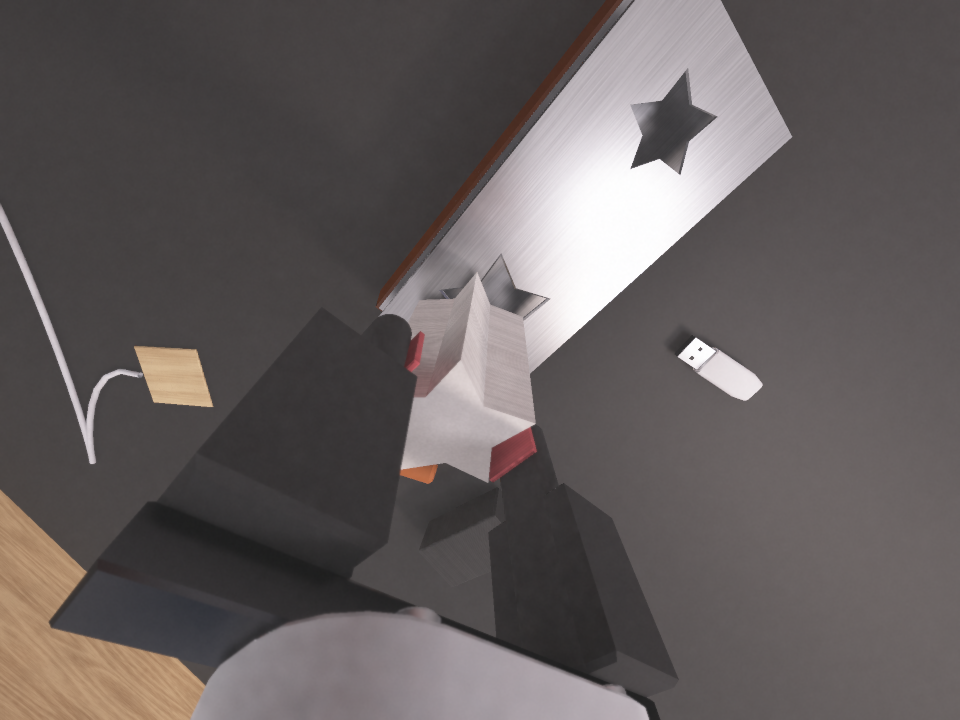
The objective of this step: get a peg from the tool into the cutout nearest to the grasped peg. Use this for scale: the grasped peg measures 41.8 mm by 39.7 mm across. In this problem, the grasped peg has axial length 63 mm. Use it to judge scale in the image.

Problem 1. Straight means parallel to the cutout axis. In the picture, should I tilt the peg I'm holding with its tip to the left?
Yes

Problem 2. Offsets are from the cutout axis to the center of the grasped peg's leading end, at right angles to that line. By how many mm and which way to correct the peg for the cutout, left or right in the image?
10.7 mm right

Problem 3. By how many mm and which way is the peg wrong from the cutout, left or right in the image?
10.7 mm left

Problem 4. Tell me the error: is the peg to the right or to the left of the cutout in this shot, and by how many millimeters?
To the left, 10.7 millimeters

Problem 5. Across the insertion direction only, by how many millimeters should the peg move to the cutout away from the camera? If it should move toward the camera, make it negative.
-2.3 mm

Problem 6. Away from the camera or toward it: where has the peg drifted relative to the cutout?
Away from it

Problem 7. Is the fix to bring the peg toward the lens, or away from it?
Toward the lens, 2.3 mm.

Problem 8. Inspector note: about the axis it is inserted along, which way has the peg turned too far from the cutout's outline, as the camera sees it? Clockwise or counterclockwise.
clockwise

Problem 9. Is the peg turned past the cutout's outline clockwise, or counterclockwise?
clockwise

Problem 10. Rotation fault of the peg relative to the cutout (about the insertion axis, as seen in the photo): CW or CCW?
CW
